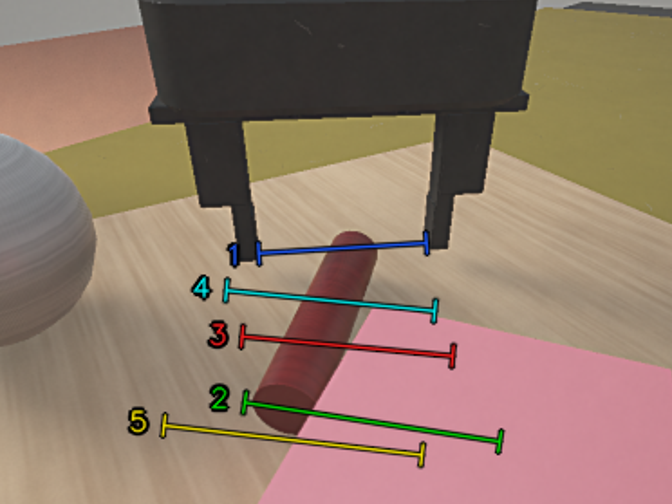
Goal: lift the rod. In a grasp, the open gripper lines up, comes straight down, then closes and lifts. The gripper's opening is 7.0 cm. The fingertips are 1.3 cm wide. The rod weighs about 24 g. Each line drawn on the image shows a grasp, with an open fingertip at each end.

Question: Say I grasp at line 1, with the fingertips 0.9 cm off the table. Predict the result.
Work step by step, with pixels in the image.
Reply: Open fingertips: (258, 253) and (426, 243)
Way in: clear.
The fingers overlap it by 1.1 cm from their tips.
They only catch its edge, so the first finger pushes it aside.
Answer: A finger catches its edge, and pushes it aside.
